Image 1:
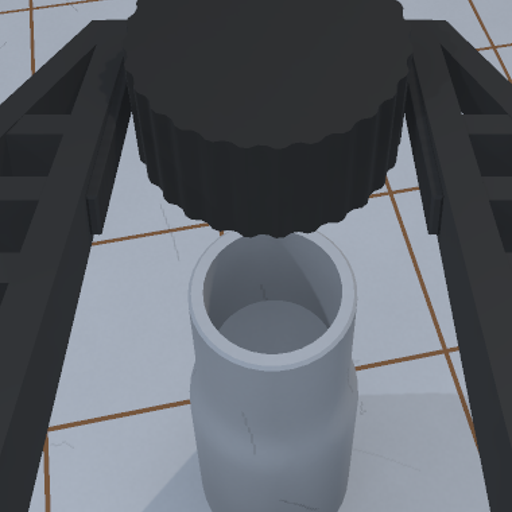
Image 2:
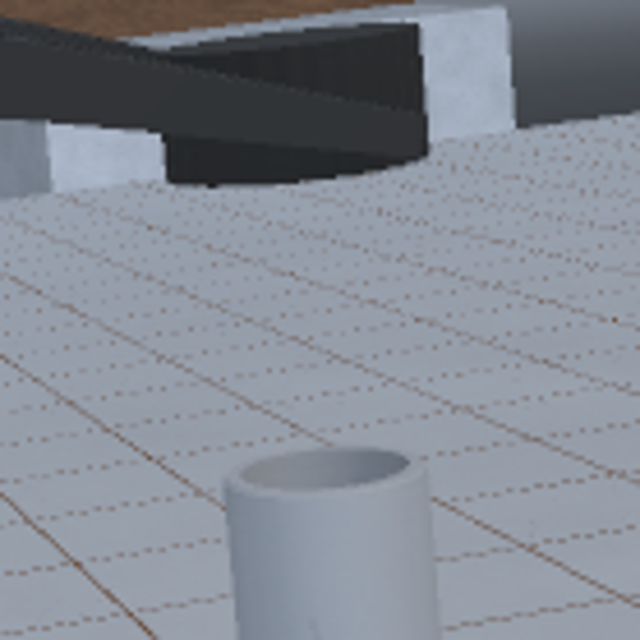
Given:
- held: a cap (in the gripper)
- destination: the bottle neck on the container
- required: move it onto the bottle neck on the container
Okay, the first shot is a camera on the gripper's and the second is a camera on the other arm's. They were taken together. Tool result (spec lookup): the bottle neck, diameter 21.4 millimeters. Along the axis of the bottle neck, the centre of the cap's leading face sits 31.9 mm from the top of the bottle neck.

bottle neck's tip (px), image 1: (272, 289)
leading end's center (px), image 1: (269, 126)
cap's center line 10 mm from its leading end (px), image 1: (268, 59)
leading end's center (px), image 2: (296, 167)
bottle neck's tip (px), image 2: (324, 468)
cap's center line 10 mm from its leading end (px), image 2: (288, 70)
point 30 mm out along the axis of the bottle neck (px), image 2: (299, 186)
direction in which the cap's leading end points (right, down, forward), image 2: [0.12, 0.98, 0.18]
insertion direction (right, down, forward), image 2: [0.11, 0.98, 0.18]
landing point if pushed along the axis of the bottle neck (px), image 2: (323, 468)
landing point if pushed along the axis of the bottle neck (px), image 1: (271, 289)
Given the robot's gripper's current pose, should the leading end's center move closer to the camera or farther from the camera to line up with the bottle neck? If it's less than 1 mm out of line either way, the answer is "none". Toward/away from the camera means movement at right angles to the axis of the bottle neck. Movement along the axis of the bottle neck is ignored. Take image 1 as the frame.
none
